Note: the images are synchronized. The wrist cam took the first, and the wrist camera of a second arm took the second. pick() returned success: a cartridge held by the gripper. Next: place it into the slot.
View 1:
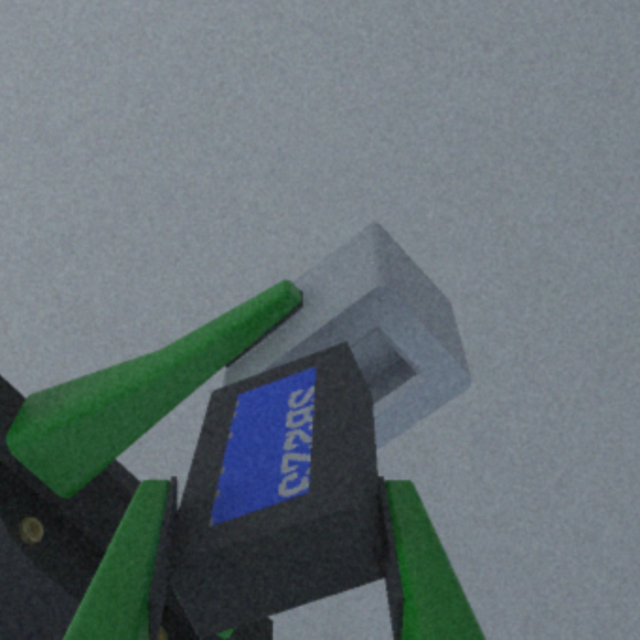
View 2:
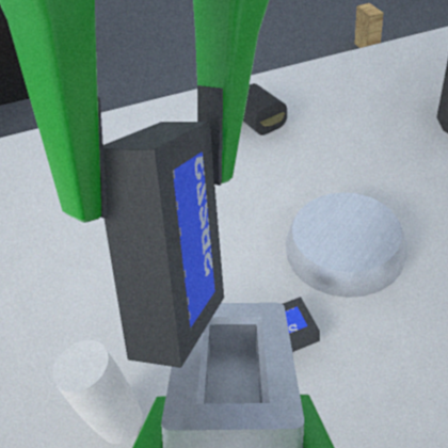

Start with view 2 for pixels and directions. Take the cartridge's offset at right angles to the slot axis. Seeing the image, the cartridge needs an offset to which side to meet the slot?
The right

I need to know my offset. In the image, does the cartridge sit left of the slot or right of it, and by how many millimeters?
Left of it, 11 mm

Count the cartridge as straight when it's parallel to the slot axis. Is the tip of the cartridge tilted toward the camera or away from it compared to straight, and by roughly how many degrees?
Toward the camera, 3.0°

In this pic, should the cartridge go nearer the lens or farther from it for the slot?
Farther

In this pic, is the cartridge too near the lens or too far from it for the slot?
Too near

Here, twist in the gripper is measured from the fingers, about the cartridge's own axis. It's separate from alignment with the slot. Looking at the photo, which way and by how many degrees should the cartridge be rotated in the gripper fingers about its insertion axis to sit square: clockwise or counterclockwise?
clockwise, 24.3°

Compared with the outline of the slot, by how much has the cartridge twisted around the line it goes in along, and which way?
Clockwise, 17.4°.

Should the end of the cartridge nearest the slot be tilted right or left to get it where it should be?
left

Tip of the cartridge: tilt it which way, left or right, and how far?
3.6° to the left
